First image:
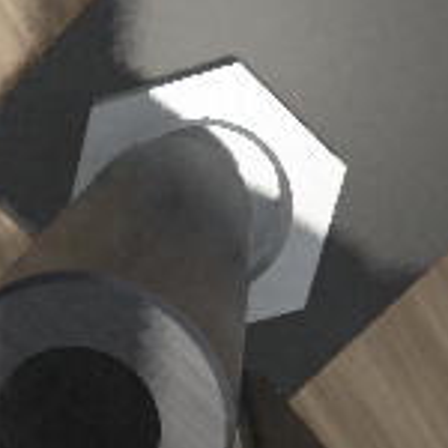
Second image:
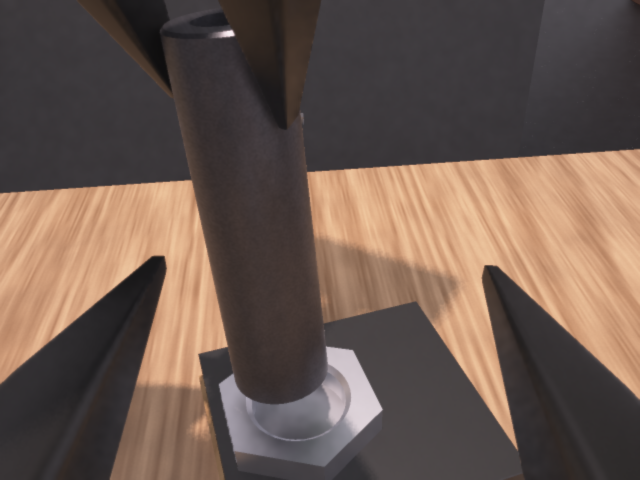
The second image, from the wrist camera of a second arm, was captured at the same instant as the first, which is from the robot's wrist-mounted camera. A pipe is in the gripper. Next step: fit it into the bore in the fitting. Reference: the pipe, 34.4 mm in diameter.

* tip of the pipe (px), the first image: (169, 221)
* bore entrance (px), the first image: (200, 209)
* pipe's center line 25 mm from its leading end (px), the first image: (158, 245)
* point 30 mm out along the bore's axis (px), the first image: (204, 243)
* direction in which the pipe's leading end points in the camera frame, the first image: [0.14, -0.26, 0.95]
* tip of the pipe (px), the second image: (281, 369)
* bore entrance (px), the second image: (298, 396)
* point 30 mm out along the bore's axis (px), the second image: (293, 338)
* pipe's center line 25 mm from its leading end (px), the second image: (272, 315)
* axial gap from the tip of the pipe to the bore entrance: 11.3 mm
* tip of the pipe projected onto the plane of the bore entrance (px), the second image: (283, 390)
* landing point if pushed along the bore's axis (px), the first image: (169, 209)
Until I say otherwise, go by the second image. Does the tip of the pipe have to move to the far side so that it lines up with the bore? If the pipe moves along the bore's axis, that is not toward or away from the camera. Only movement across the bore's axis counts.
no
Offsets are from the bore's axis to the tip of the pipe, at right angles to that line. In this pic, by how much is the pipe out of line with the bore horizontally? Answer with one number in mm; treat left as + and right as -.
+5.4 mm
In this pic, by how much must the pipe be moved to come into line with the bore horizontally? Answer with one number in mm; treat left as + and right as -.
-5.4 mm
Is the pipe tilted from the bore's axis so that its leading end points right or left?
right
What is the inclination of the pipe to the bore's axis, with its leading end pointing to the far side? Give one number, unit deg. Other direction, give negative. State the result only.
-4.8
